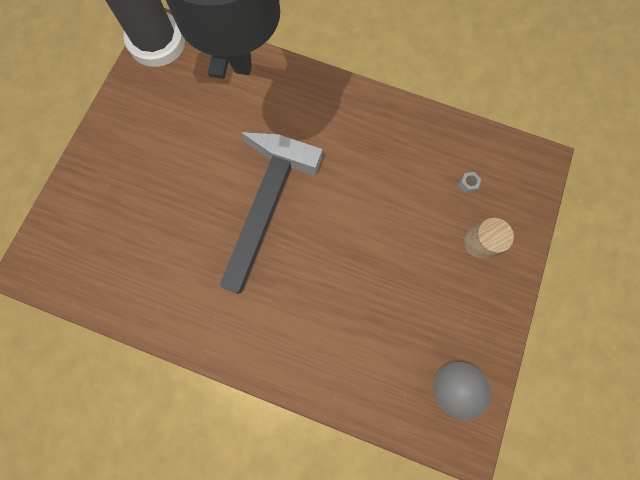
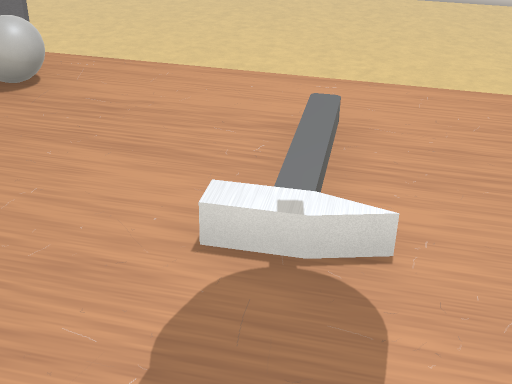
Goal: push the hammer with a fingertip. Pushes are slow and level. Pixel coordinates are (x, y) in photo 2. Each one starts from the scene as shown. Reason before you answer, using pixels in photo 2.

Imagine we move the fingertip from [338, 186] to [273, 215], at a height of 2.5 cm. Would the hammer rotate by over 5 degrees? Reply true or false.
Center of mass: [283, 212]
Looking along the push, its line passes 1.1 cm left of the center of mass.
Pushing on the left turns it clockwise.
Answer: true

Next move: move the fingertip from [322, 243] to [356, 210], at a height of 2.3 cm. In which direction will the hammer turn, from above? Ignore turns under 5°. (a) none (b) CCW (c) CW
Center of mass: [283, 212]
Looking along the push, its line passes 4.3 cm right of the center of mass.
Pushing on the right turns it counterclockwise.
Answer: b
